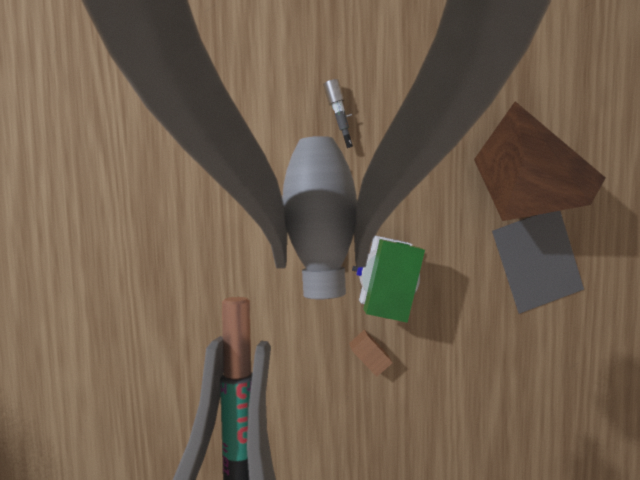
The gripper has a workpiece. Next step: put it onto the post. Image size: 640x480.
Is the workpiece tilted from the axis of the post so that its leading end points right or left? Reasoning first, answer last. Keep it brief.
Leading end at (324, 295)
50 mm back along its center line: (316, 141)
If it were straight, that would be at (323, 141)
The difference has a component of 6.6 px left
At about 3.1 px/mm, that's 6.6 / 3.1 = 2.1 mm
Its rear end leans asin(2.1 / 50) = 2° that way, so its leading end points right
So: right
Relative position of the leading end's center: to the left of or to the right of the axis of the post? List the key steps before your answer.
Leading end at (324, 295), post at (235, 298)
Gap along the axis ≈ 0.4 mm
Pushed straight on, it lands at (324, 296)
Its miss has a component of 89.1 px right
Scale that way ≈ 3.08 px/mm
Offset = 89.1 / 3.08 = 28.9 mm
So: right
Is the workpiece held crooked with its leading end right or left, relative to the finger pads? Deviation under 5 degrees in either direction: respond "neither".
neither
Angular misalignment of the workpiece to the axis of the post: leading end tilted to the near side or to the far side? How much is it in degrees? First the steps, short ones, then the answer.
Leading end at (324, 295)
50 mm back along its center line: (316, 141)
If it were straight, that would be at (323, 141)
The difference has a component of 0.2 px to the far side
At about 0.57 px/mm, that's 0.2 / 0.57 = 0.4 mm
Its rear end leans asin(0.4 / 50) = 0° that way
So: 0 degrees
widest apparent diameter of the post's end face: 23 px
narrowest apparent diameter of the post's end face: 4 px
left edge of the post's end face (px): (224, 299)
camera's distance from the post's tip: 14.5 cm
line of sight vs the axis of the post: 79 degrees
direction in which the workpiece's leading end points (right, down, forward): [0.06, 1.00, 0.06]
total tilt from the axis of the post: 2 degrees
